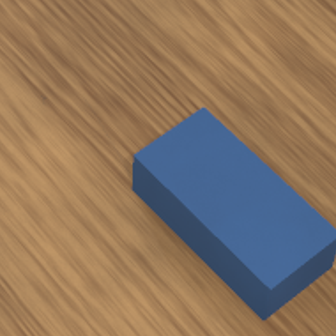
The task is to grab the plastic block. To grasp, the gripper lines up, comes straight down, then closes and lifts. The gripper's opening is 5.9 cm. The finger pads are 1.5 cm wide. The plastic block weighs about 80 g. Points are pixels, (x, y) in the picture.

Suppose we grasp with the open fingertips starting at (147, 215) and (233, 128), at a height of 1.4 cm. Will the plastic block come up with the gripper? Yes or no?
Yes
